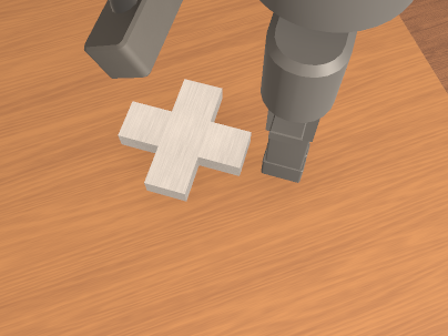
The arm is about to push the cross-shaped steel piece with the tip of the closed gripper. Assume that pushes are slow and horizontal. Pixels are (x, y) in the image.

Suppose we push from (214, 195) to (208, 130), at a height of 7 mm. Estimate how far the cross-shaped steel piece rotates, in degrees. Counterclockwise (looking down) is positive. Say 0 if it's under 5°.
21
